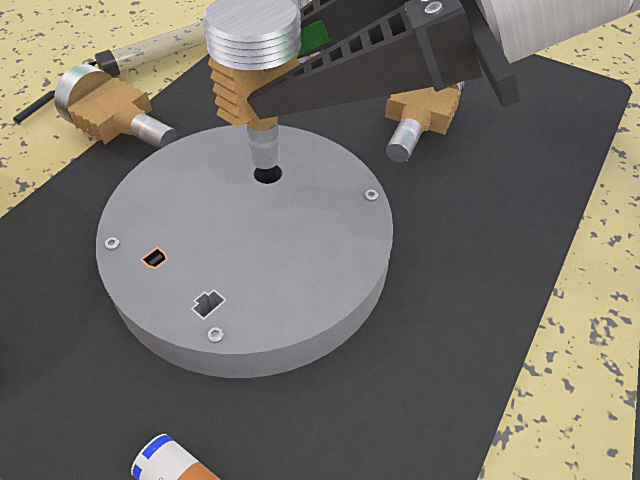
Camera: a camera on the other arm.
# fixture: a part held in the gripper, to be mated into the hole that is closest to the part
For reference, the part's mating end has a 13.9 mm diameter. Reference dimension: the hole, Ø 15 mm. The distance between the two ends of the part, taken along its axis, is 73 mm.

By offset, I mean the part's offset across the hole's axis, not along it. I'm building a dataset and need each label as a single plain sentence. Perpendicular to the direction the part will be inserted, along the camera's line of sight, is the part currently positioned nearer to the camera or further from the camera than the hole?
It is positioned nearer to the camera.
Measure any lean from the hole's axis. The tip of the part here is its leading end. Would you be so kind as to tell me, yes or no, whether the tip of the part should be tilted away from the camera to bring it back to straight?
Yes
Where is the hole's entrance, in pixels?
(267,173)
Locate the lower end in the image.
(265,159)
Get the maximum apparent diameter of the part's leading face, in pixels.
28
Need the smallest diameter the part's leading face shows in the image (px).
19
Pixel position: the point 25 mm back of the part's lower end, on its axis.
(261,116)
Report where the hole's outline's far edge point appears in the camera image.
(266,163)
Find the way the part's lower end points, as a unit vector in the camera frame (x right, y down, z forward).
[0.00, 0.64, 0.77]
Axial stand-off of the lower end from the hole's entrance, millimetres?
22 mm
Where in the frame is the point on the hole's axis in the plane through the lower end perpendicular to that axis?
(265,142)
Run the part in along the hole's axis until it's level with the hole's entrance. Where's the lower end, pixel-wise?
(268,190)
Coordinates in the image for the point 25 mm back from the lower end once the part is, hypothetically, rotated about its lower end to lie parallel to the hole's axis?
(261,118)
